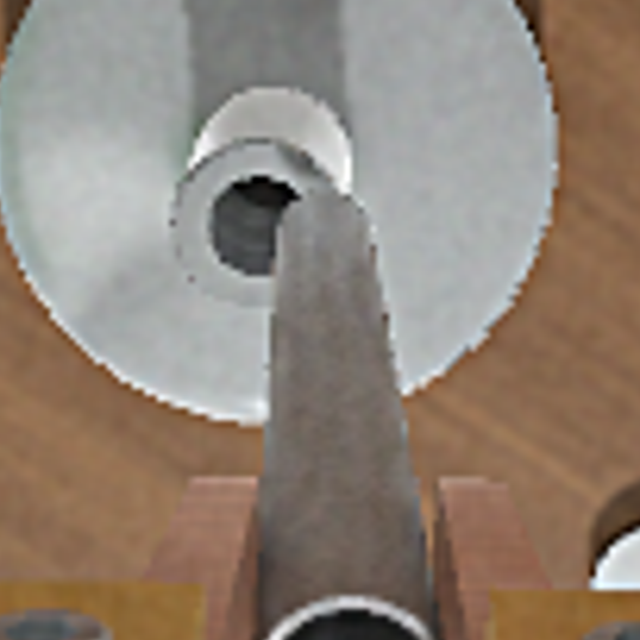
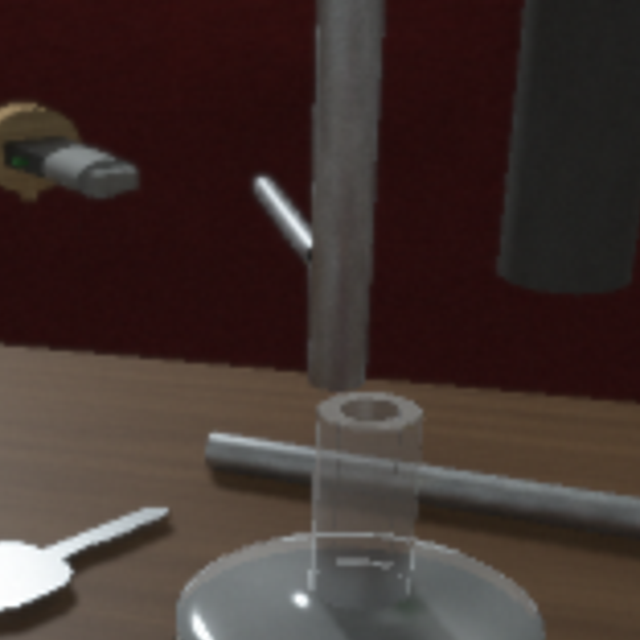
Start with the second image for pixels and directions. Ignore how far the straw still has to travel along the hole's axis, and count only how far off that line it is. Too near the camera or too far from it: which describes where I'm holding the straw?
Too near the camera.
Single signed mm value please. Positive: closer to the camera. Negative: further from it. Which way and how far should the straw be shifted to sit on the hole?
-3
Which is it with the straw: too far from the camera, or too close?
Too close to the camera, 3 mm.
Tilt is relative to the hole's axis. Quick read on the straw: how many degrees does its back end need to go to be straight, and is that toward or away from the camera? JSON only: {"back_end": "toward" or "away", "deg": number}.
{"back_end": "away", "deg": 2.8}
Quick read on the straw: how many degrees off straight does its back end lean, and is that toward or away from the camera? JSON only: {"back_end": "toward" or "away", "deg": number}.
{"back_end": "toward", "deg": 2.8}
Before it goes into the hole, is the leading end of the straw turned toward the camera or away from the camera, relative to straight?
away
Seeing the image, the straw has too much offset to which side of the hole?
The left
